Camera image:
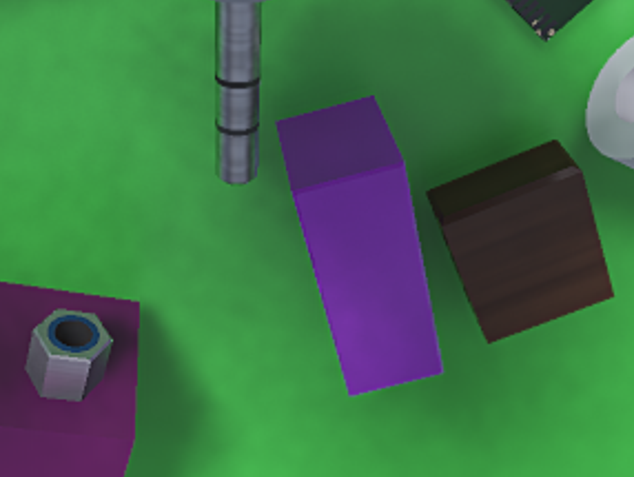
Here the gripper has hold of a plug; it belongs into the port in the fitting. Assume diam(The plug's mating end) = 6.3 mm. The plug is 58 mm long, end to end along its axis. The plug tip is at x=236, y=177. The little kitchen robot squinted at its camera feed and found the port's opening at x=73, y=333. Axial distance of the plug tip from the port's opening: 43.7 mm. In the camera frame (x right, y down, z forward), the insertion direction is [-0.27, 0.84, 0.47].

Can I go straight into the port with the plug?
No. Swing the plug's rear end 14° right, pivoting on its tip. Move the plug 19.3 mm left and 5.5 mm away from the camera. Then slide it straight in.

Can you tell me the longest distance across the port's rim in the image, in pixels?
38 px

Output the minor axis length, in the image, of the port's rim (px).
27 px

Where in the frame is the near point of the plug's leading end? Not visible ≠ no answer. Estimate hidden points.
x=235, y=185

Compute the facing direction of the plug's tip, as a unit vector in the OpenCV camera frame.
[-0.03, 0.87, 0.49]

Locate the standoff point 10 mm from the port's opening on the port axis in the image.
x=82, y=291

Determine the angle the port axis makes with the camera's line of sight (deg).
46°

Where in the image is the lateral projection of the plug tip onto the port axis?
x=119, y=128

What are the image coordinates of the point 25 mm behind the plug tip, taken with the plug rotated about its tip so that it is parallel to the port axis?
x=283, y=29

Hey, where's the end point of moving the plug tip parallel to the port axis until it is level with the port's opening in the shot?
x=173, y=380

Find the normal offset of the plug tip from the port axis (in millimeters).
20.1 mm
